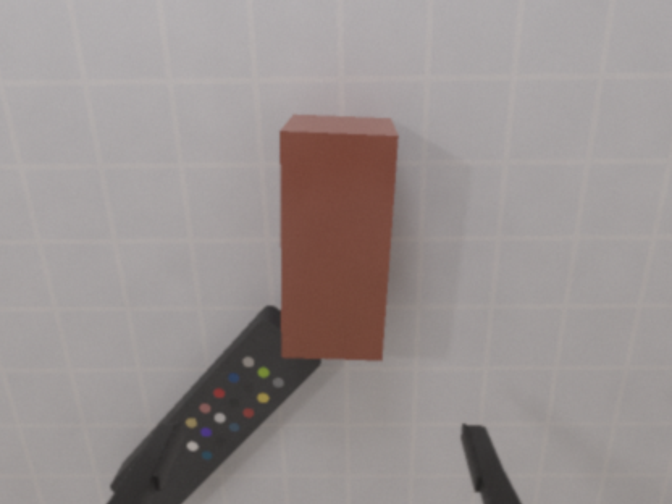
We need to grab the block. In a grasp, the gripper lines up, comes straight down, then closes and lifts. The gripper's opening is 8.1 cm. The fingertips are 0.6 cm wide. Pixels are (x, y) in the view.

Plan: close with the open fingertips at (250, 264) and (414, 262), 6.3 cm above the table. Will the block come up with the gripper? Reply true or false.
false
